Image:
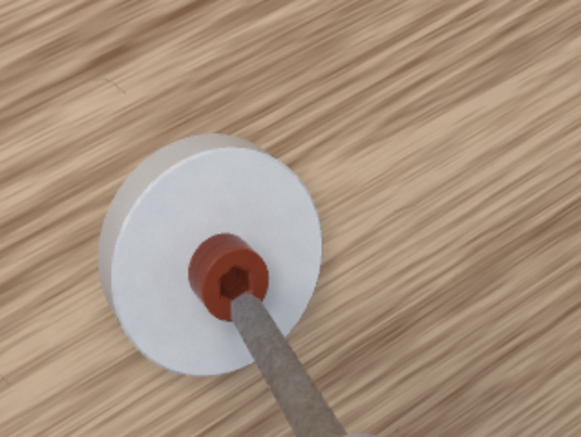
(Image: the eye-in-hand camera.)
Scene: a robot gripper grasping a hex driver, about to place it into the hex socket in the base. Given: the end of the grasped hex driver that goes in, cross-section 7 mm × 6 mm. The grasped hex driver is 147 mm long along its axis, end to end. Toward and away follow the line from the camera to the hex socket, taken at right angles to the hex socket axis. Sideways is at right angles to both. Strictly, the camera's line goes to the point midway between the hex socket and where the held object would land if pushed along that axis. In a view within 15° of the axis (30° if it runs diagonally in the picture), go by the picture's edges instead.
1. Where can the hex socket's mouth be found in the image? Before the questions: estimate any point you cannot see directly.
[236, 285]
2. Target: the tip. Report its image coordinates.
[245, 308]
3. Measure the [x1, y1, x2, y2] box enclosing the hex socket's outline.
[221, 268, 250, 302]
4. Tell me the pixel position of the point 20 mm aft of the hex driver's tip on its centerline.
[268, 347]
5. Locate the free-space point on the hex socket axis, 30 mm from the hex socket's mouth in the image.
[294, 349]
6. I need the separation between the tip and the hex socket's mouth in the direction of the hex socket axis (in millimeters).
11.8
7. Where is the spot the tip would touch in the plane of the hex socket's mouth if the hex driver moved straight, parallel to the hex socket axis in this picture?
[224, 284]
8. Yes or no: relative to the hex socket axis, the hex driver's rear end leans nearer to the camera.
Yes
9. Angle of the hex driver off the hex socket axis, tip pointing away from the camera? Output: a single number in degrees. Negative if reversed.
10
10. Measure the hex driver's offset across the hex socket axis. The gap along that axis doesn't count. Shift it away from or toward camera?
Away
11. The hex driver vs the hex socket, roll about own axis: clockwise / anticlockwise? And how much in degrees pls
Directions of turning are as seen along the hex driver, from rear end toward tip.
5 deg clockwise
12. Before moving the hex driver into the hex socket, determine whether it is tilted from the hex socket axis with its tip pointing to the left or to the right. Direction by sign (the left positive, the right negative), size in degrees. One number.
-4
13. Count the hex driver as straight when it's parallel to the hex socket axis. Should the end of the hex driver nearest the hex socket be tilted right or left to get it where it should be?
left
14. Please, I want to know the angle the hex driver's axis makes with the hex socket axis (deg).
11
